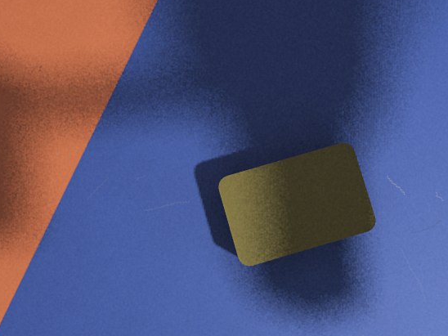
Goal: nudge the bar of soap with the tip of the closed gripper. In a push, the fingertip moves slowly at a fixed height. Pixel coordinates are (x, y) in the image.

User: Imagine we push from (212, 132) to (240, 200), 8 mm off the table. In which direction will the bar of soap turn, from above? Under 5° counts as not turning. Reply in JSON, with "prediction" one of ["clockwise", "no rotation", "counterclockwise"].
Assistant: {"prediction": "counterclockwise"}
